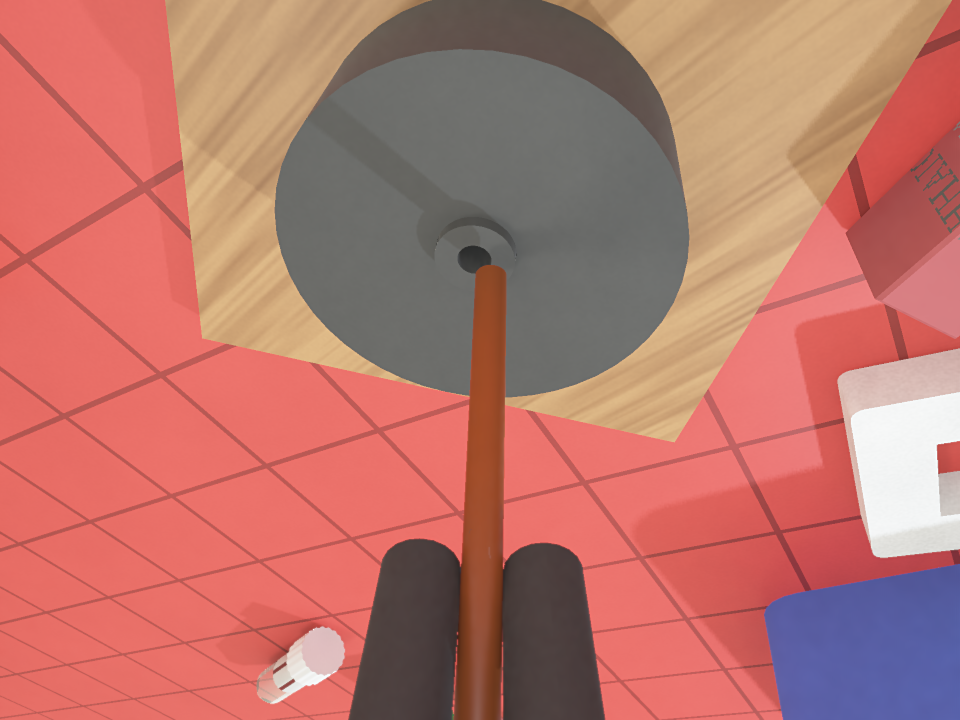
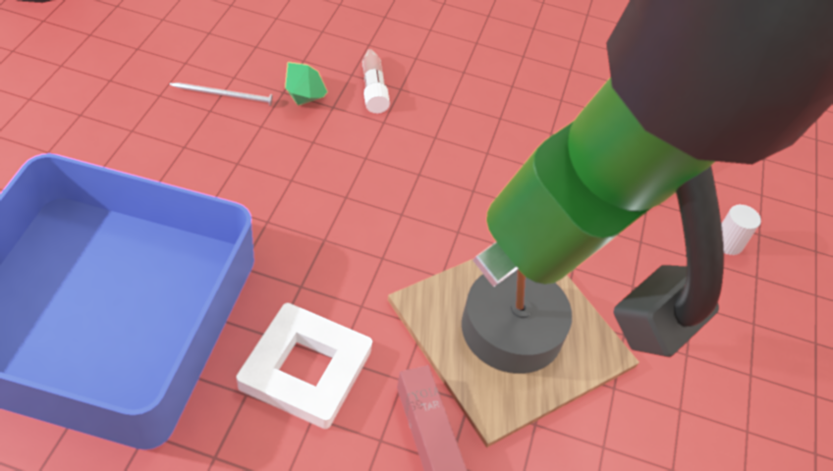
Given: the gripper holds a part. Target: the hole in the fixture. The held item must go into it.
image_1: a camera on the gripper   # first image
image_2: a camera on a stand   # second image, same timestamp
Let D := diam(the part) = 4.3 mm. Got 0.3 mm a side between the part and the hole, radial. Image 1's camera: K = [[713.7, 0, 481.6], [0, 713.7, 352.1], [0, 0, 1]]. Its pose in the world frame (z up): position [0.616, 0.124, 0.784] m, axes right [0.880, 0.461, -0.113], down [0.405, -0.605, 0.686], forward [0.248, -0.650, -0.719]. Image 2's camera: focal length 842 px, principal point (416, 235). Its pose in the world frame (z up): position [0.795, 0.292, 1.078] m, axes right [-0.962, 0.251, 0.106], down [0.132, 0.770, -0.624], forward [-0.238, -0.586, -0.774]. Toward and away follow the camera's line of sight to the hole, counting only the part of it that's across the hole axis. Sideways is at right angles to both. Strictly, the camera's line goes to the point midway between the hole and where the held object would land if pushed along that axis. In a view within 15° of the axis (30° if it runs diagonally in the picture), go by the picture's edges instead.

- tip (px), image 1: (491, 275)
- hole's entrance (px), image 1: (474, 259)
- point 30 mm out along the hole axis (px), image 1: (441, 420)
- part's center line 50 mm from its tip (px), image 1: (479, 660)
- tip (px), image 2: (519, 306)
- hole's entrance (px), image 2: (521, 307)
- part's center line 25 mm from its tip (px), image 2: (521, 277)
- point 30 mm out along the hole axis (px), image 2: (533, 275)
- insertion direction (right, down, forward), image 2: [-0.11, 0.62, 0.77]
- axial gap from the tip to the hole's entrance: 3.2 mm
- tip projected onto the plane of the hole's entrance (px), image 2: (518, 309)
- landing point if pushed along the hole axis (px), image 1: (493, 261)
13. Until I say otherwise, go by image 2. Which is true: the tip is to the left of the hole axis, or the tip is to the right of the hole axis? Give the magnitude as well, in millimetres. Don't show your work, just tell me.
left, 1.3 mm
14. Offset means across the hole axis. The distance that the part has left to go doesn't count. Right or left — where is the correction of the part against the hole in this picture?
Right
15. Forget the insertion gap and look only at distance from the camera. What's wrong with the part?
Too close to the camera.
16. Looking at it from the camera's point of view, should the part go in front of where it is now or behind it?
behind
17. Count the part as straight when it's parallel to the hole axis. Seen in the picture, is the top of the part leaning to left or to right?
left
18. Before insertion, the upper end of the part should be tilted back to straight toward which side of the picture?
Right
